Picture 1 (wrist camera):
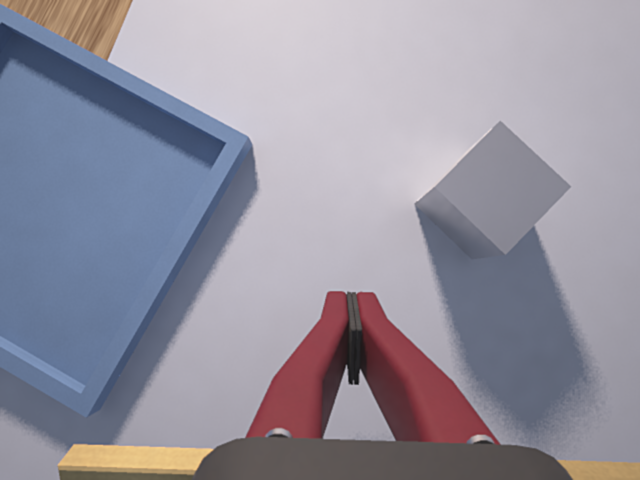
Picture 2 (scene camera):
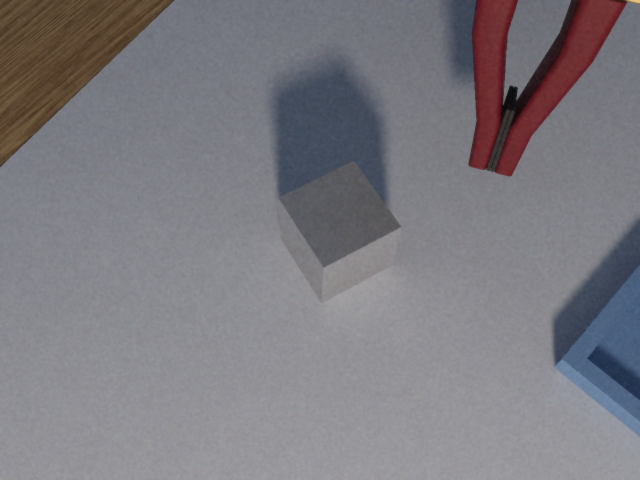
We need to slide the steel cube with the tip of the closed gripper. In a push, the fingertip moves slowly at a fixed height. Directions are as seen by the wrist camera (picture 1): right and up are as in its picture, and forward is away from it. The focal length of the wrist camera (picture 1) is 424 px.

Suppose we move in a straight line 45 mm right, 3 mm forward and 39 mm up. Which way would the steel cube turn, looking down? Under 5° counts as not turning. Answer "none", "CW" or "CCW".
none
